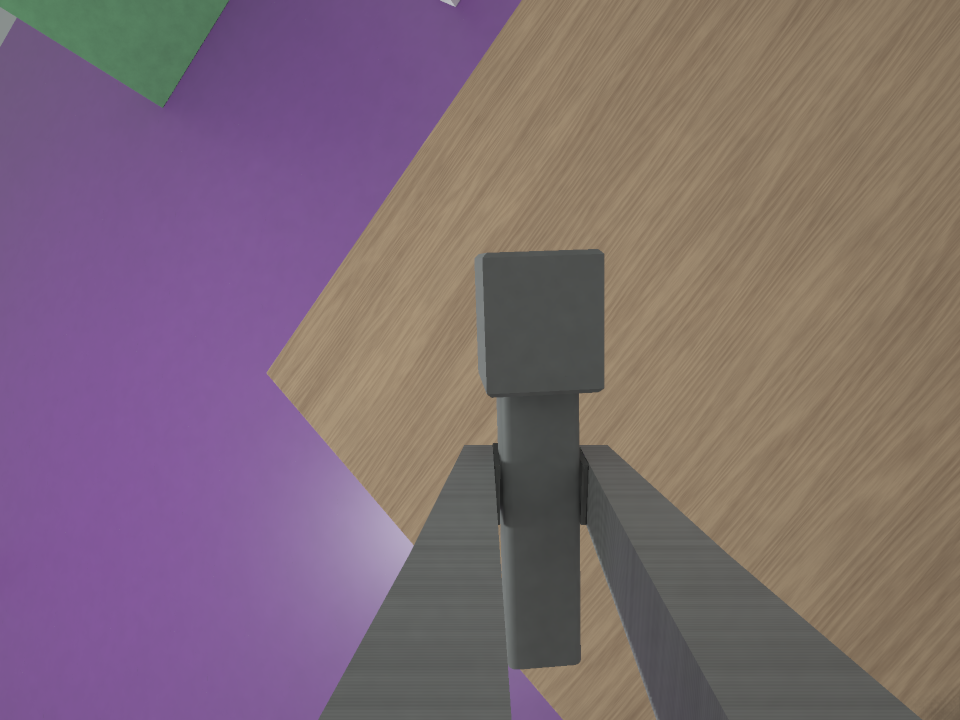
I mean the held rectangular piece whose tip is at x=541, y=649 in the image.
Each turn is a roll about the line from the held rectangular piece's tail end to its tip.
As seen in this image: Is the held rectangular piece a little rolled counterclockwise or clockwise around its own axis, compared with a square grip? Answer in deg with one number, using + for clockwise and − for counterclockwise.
-4

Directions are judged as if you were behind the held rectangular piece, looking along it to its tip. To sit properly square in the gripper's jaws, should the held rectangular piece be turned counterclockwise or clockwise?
clockwise

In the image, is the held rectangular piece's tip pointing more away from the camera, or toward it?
away
